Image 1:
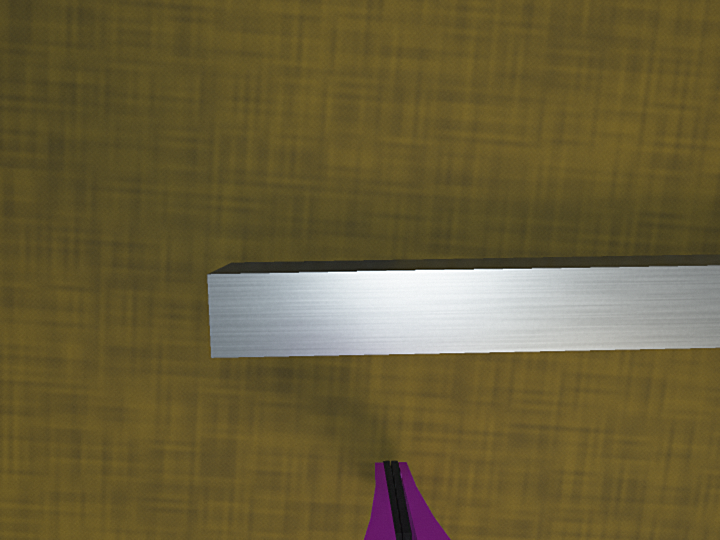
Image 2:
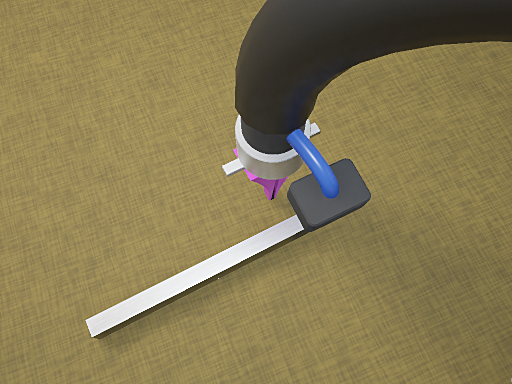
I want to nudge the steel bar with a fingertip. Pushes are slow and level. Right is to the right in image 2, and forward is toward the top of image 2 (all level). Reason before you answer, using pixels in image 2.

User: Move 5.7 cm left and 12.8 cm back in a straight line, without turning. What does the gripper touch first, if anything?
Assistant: Path of the gripper's tip: (269, 195) to (217, 306)
Height above the table: 0.4 cm to 0.4 cm
After 5.4 cm, a finger hits the steel bar at (249, 238).
Answer: The steel bar
